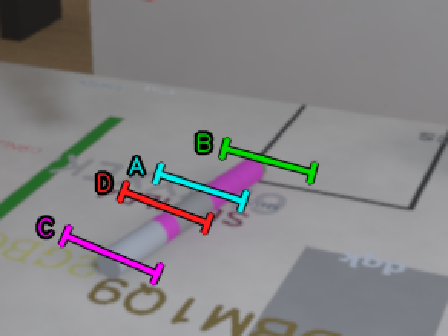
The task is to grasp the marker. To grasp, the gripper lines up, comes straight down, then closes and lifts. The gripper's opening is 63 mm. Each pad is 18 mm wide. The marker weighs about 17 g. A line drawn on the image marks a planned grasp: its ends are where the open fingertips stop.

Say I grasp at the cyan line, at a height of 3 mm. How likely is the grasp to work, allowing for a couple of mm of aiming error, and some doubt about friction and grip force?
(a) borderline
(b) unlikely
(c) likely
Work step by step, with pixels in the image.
Open fingertips: (158, 173) and (243, 201)
Way in: clear.
The fingers overlap it by 13 mm from their tips.
Width at the pads: 19 mm
Once gripped, the pads press on it head-on.
Weight: about 17 g
Center of mass: (187, 212), 38 mm horizontally from the middle of where it's gripped
The pads can hold that.
Answer: c
